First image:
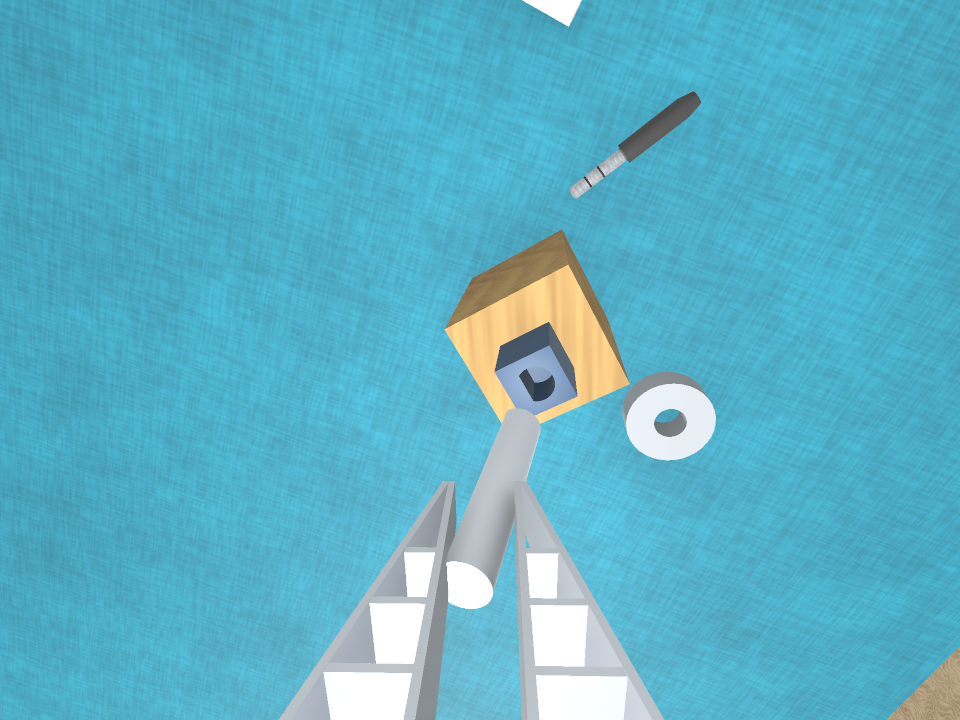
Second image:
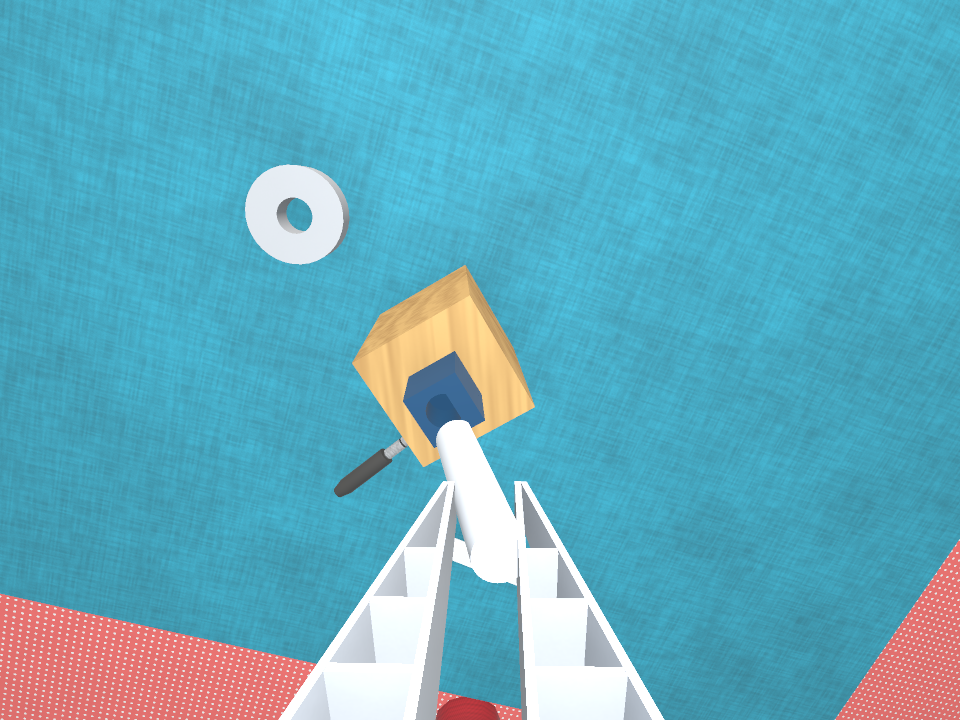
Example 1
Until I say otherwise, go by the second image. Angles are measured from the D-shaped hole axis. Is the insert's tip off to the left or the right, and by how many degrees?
The left, 8°

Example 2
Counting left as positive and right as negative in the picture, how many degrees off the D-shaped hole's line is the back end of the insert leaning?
-8°

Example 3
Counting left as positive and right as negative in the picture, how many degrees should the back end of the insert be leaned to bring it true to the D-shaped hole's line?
8°

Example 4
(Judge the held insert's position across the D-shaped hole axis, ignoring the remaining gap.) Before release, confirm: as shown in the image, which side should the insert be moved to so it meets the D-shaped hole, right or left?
Left

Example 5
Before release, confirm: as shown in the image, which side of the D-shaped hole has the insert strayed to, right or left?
Right

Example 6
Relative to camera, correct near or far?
Far

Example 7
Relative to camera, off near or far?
Near

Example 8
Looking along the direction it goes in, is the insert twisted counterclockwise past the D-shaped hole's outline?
No.

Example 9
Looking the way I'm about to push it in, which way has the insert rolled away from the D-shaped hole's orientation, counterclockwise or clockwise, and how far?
Clockwise, 29°.

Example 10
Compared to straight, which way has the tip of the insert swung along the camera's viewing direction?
Away from the camera
